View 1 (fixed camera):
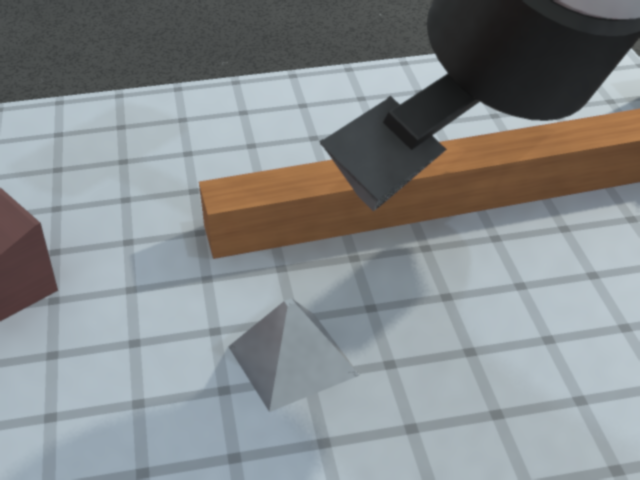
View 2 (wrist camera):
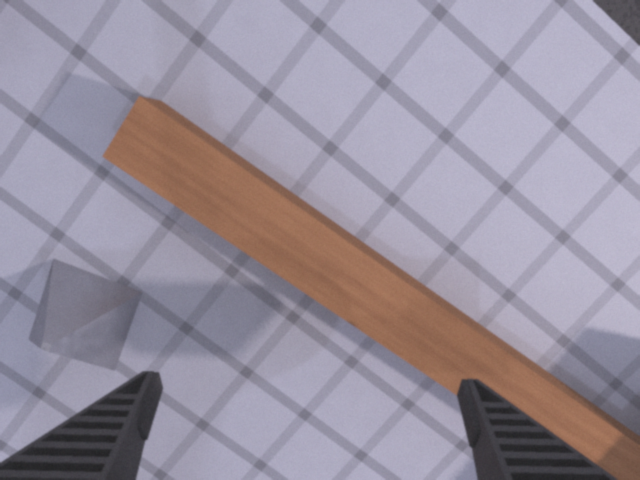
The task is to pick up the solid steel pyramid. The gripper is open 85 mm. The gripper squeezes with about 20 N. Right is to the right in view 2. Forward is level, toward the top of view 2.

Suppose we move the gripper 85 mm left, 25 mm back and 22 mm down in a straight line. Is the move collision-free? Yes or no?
Yes
